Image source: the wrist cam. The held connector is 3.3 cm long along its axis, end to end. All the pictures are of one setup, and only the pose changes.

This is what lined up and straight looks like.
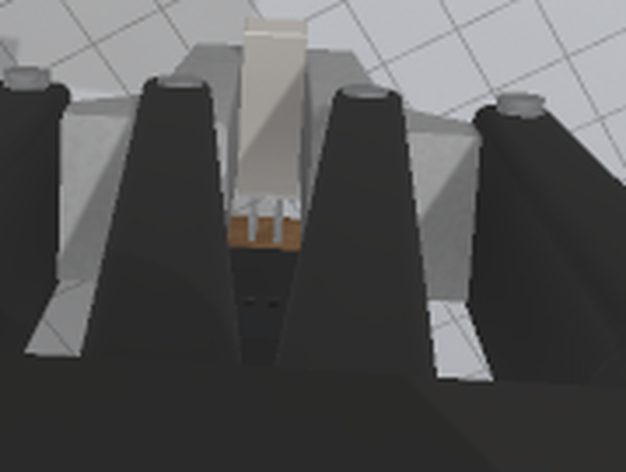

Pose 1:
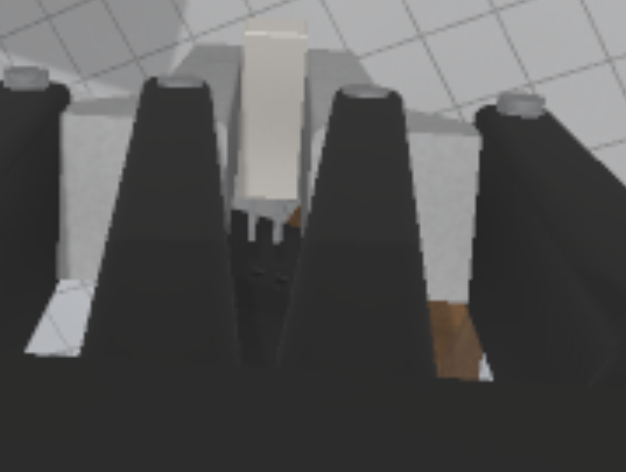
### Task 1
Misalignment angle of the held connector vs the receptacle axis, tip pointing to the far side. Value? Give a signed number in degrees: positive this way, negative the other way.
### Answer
0

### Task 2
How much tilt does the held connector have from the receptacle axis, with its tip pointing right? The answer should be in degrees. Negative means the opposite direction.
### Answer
0

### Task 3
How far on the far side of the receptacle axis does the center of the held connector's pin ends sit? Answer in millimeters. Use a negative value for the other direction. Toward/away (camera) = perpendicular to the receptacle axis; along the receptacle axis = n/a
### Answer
-2.1
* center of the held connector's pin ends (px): (264, 240)
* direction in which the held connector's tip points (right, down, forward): [-0.04, 0.87, 0.48]

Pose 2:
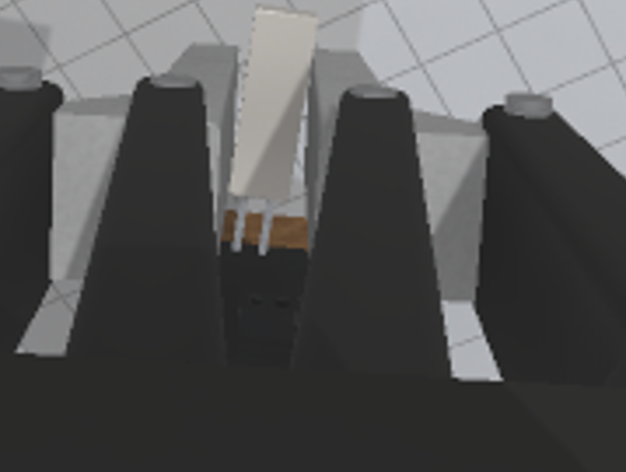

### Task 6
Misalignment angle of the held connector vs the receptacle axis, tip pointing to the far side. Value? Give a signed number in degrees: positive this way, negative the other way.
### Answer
-16

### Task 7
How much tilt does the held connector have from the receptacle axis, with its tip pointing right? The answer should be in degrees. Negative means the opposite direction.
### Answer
-6

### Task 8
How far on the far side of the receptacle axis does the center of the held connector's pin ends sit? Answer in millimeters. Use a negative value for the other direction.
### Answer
-0.5
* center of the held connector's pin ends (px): (249, 251)
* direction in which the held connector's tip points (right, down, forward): [-0.15, 0.96, 0.22]

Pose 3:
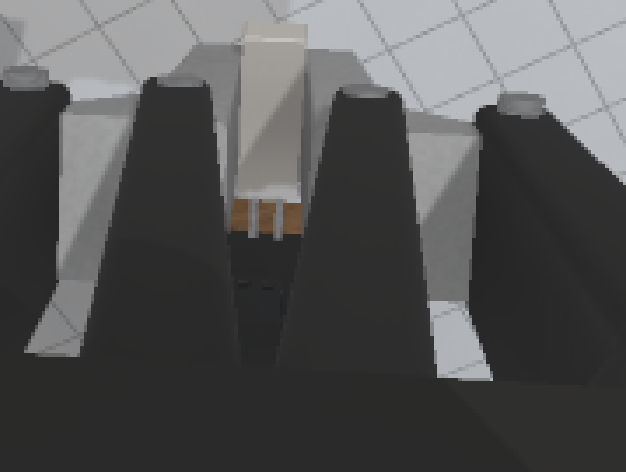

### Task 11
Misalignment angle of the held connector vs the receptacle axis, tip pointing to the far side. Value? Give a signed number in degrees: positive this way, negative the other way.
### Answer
3

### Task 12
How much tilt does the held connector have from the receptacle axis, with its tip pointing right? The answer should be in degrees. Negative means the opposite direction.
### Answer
0

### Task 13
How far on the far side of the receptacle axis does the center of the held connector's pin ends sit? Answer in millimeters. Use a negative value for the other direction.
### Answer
-0.2
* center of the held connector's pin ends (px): (265, 236)
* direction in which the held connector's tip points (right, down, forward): [-0.03, 0.84, 0.53]

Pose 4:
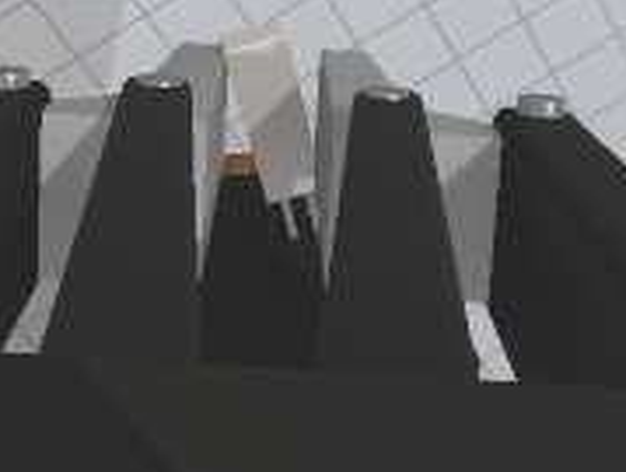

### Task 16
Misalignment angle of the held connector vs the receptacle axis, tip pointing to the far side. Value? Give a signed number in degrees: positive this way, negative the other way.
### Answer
6

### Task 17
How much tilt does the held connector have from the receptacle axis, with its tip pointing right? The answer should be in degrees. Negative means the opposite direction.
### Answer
15

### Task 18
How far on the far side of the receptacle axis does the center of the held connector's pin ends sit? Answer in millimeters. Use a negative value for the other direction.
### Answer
-4.2
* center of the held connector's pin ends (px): (306, 232)
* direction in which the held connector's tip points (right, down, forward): [0.23, 0.81, 0.54]

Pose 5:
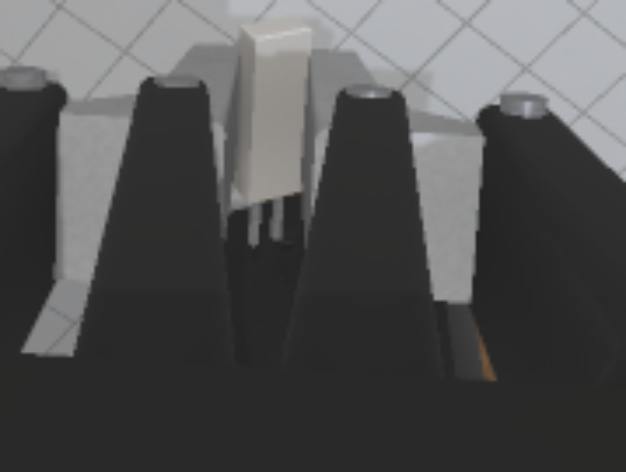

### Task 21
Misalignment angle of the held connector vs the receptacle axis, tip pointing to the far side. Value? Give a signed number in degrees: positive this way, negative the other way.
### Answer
5

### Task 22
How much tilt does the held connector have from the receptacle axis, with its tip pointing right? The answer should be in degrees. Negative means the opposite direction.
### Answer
-21

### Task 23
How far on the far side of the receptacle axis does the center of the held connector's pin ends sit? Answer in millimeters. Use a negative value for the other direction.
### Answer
-0.9
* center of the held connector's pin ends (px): (264, 240)
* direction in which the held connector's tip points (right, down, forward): [-0.03, 0.88, 0.48]

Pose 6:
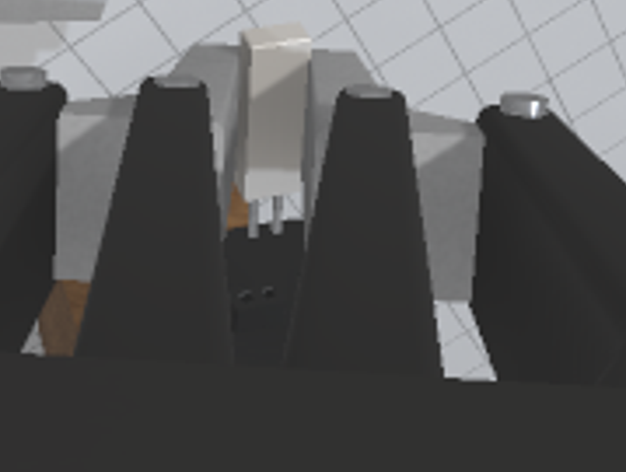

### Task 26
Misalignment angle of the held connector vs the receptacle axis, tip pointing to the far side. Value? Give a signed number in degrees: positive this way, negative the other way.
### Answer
0

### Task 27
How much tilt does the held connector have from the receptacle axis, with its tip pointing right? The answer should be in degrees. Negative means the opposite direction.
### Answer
2

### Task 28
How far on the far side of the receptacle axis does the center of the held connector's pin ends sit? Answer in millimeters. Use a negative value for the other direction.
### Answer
0.0
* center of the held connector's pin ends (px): (264, 233)
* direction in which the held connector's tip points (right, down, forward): [-0.04, 0.82, 0.57]

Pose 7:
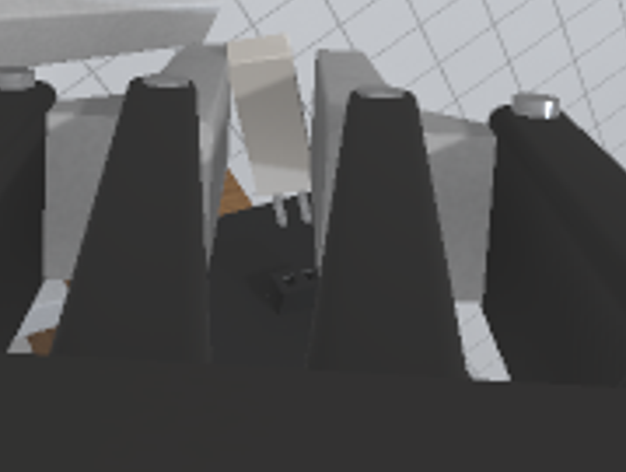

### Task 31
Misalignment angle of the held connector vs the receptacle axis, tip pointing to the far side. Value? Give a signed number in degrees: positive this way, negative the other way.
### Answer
7

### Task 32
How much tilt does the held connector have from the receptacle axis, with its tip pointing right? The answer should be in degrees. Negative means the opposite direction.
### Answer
16

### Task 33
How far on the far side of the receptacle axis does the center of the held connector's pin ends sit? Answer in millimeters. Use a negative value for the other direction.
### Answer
-2.0
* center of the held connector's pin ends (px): (295, 221)
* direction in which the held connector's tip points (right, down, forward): [0.17, 0.73, 0.67]
